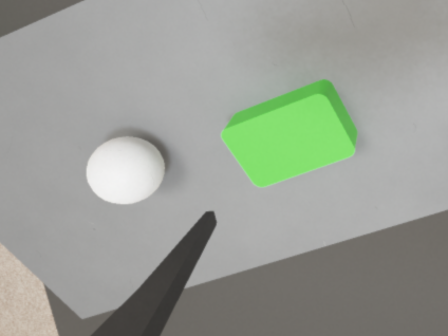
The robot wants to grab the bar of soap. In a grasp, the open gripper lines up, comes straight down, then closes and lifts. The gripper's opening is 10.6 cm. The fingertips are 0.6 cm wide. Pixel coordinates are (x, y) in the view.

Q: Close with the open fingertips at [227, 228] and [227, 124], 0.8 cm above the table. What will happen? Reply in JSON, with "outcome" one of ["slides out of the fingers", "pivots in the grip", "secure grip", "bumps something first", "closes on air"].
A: {"outcome": "bumps something first"}
